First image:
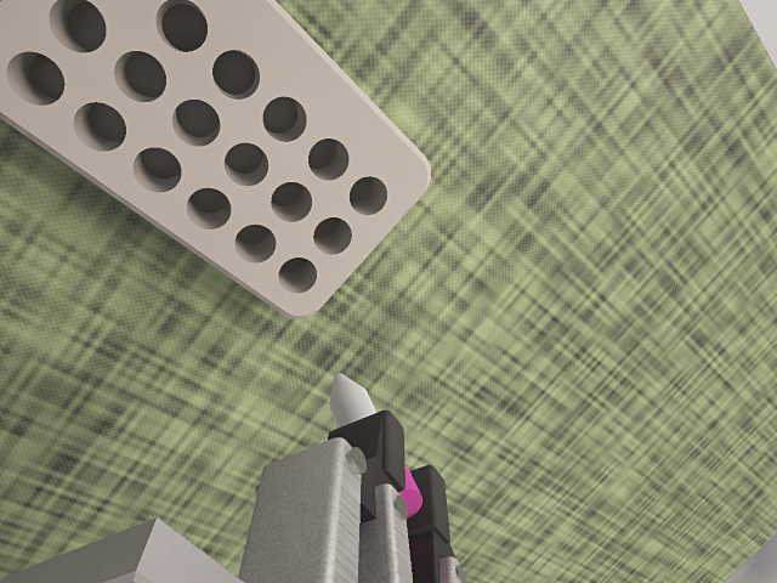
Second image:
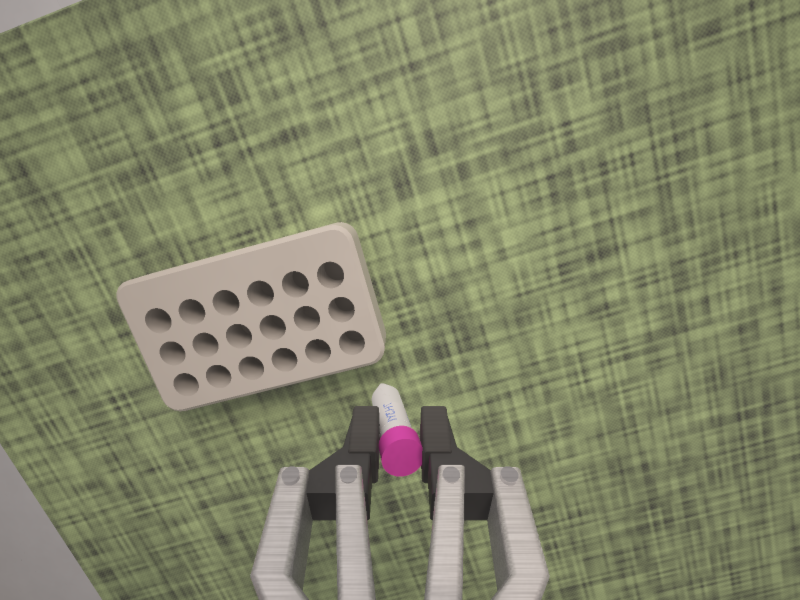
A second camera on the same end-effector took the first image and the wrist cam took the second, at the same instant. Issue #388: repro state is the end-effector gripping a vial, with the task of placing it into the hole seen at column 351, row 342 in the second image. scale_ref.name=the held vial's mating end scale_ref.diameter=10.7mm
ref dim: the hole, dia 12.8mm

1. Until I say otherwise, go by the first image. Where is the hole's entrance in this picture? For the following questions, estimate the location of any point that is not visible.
[297, 275]
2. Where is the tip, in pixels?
[338, 377]
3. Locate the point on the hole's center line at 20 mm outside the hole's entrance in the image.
[307, 300]
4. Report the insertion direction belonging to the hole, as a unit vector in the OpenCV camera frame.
[-0.29, -0.39, 0.88]
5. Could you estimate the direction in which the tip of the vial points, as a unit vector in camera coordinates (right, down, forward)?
[-0.35, -0.53, 0.77]
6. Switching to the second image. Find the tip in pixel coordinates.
[382, 386]
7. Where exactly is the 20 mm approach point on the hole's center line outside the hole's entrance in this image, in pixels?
[346, 358]
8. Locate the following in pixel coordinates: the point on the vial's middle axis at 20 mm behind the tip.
[390, 413]
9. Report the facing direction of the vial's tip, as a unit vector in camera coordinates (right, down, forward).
[-0.18, -0.27, 0.95]
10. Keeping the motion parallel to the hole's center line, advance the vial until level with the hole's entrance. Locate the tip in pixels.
[385, 350]
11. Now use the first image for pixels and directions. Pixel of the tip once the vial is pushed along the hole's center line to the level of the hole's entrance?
[315, 317]
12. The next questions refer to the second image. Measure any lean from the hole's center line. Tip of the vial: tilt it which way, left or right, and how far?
10° to the right
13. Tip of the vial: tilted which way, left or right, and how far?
10° to the left
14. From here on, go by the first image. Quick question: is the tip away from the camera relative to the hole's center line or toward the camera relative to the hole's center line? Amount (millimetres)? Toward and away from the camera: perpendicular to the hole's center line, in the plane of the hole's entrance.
17 mm away
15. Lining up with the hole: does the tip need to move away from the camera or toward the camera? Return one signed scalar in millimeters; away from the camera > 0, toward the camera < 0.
-17
